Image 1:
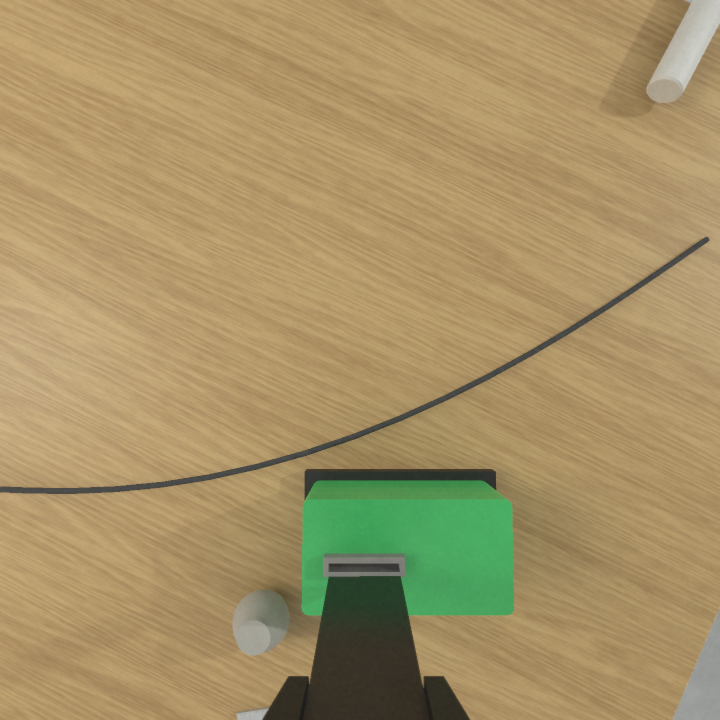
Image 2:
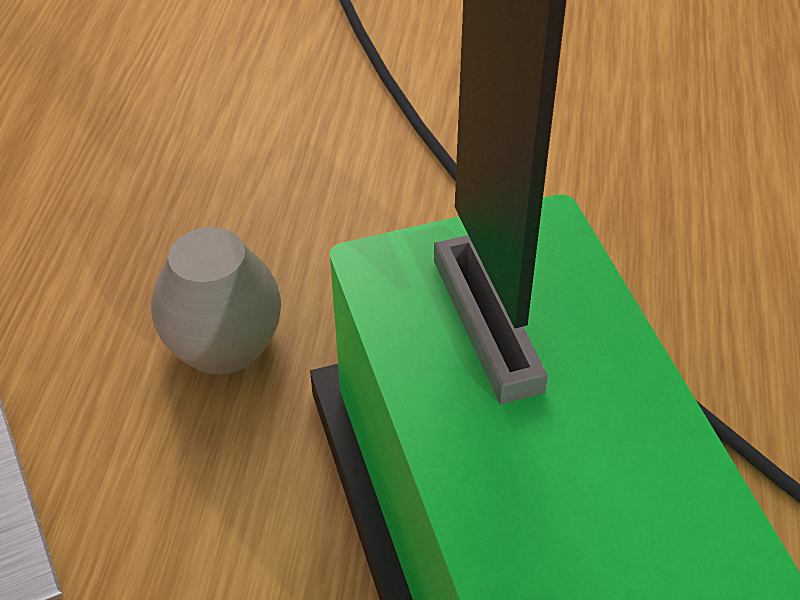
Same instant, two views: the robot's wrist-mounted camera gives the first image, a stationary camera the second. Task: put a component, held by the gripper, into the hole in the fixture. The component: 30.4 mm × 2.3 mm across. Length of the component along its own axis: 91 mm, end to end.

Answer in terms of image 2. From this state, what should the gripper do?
It's lined up and straight, so push it straight in.
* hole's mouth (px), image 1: (364, 567)
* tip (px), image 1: (364, 578)
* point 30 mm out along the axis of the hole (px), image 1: (363, 598)
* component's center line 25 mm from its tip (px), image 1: (365, 607)
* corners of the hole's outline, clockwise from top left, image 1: (328, 563), (399, 563), (400, 572), (328, 572)
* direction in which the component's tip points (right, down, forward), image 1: [-0.01, 0.06, 1.00]
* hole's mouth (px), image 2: (488, 304)
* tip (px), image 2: (489, 264)
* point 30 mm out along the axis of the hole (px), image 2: (497, 180)
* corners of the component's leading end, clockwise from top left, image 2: (454, 208), (466, 205), (527, 326), (514, 329)
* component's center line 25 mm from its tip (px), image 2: (497, 155)
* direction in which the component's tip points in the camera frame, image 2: [0.01, 0.66, 0.75]
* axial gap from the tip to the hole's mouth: 10.8 mm
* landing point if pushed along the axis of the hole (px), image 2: (486, 305)
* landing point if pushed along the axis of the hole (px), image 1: (364, 568)
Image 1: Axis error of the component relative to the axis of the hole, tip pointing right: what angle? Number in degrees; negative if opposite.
0
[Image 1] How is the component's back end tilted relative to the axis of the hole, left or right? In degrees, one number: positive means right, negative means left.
0
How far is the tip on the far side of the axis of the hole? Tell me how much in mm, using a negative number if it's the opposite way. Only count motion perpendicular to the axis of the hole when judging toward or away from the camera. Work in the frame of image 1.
0.4
